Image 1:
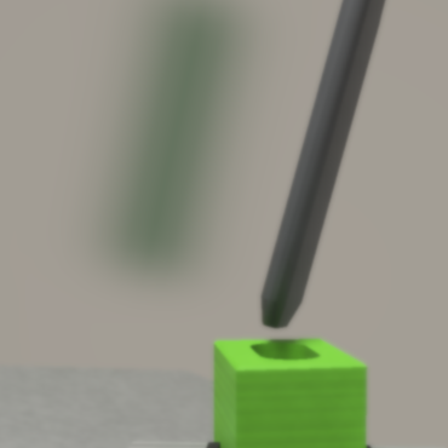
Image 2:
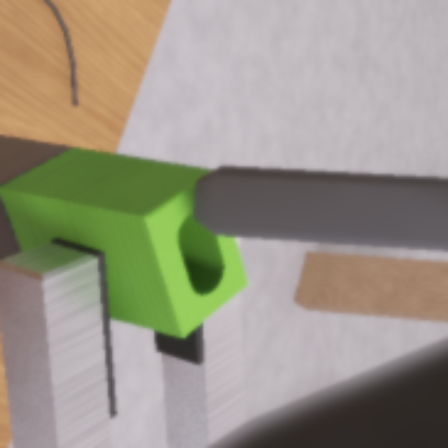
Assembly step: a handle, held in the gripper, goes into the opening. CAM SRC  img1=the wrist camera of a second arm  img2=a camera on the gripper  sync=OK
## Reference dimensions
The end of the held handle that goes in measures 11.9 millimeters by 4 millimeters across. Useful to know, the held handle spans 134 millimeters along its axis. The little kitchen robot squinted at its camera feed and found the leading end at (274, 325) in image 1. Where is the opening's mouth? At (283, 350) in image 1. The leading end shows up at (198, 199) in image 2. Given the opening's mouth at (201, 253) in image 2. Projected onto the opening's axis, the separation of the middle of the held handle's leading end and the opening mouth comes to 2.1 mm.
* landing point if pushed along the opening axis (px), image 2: (188, 197)
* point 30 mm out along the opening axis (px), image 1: (285, 126)
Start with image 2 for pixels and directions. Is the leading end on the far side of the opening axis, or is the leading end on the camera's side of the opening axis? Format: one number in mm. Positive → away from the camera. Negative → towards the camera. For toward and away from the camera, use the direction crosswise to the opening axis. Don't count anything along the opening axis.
-6.2
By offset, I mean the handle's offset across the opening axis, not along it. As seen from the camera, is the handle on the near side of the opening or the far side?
near
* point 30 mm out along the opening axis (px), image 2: (342, 282)
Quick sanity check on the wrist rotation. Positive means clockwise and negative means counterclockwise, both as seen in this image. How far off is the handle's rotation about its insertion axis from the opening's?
28°
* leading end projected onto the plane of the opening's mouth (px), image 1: (274, 340)
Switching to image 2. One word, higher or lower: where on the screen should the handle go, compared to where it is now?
lower
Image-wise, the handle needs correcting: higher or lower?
Lower
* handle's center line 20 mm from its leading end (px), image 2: (310, 206)
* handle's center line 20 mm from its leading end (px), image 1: (311, 194)
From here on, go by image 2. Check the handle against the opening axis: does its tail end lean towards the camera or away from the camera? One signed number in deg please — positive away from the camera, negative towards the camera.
+14
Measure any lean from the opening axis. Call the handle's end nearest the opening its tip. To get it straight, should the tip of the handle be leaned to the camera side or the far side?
Lean it 14° to the far side.
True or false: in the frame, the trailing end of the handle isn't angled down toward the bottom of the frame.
True
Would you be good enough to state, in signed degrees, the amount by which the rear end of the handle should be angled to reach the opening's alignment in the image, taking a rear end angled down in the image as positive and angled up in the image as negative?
+7°
